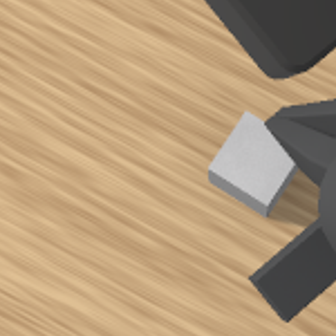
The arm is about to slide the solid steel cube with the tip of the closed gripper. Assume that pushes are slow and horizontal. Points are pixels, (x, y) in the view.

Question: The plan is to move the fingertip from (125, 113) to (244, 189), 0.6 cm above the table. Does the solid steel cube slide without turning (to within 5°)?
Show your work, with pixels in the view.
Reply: In the view, it goes mostly right.
The center of mass is at (256, 165).
The push's line passes below the center of mass.
Pushing right, below the center of mass, turns it counterclockwise.
Answer: No.
